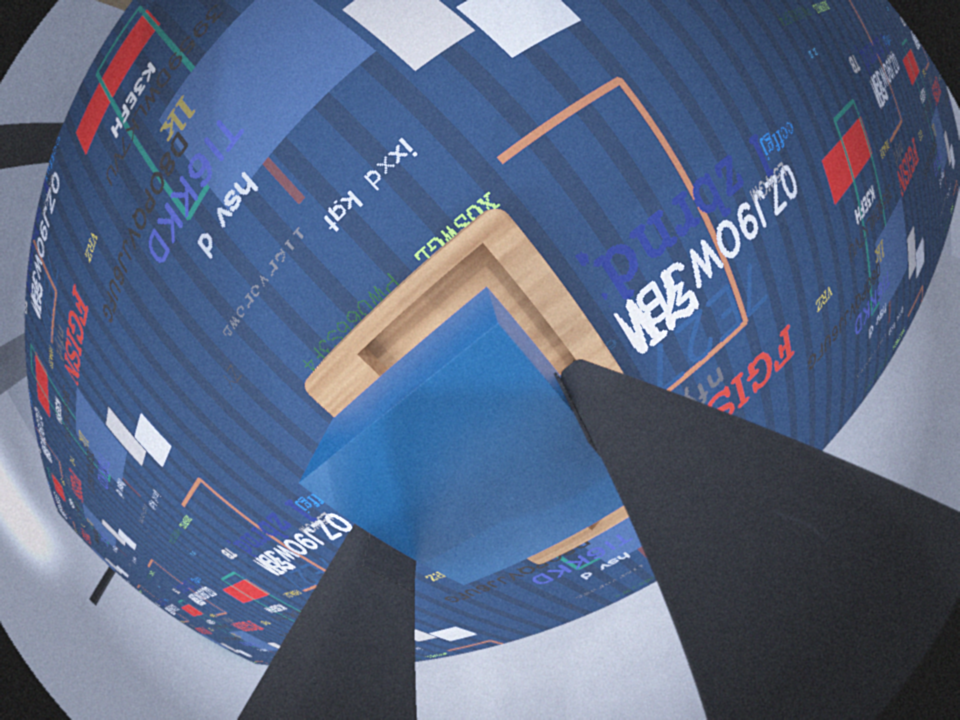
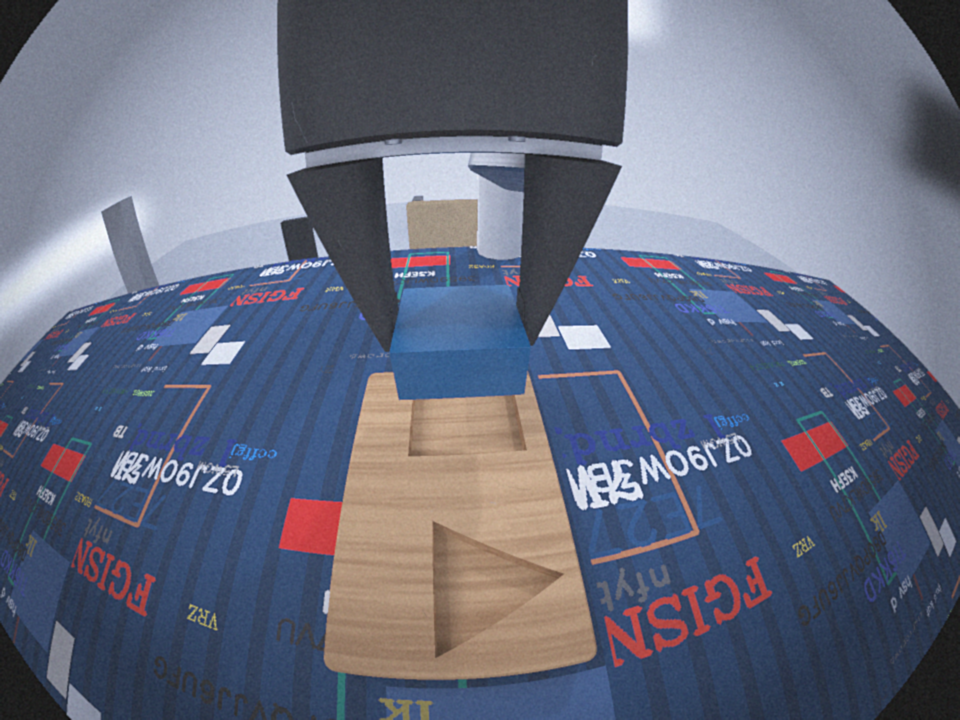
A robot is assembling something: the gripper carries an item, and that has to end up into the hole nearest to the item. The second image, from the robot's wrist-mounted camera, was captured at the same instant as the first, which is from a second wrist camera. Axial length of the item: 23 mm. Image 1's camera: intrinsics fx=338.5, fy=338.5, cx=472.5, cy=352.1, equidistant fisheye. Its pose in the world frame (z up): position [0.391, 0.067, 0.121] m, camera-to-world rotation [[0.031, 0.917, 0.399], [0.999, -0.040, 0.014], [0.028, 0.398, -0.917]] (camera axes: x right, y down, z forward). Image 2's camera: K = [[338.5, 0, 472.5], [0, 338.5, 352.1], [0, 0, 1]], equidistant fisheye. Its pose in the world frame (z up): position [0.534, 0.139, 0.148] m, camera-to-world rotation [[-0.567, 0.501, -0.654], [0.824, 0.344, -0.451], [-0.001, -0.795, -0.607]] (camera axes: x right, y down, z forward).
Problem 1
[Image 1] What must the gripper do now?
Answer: It's lined up and straight, so guide it straight in.
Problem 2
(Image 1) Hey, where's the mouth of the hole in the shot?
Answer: (471, 361)
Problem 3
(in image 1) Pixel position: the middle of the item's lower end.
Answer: (472, 429)
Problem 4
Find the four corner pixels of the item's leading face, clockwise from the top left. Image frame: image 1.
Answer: (333, 418), (486, 286), (604, 432), (462, 519)
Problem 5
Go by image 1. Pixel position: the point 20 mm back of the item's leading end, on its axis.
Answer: (475, 488)
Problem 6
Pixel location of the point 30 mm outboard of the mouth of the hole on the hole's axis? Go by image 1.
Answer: (475, 411)
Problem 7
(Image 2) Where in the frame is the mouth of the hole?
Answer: (464, 410)
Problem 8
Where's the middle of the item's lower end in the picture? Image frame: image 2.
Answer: (459, 358)
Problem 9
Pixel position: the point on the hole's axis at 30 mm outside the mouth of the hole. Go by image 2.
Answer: (463, 366)
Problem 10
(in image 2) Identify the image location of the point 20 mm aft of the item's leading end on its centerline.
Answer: (458, 320)
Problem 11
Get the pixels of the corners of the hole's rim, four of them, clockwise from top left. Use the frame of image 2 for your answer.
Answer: (414, 377), (509, 373), (527, 450), (408, 456)
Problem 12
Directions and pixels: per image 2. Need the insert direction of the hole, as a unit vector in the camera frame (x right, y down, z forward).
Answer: [0.00, 0.79, 0.61]
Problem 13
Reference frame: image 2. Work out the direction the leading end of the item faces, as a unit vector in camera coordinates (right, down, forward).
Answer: [0.00, 0.79, 0.61]
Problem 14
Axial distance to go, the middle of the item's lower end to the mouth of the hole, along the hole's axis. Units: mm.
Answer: 35.1 mm
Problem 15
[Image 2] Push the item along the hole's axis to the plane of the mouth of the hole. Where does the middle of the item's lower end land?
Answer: (461, 412)
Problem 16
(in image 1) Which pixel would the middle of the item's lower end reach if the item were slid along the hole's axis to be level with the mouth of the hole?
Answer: (469, 366)
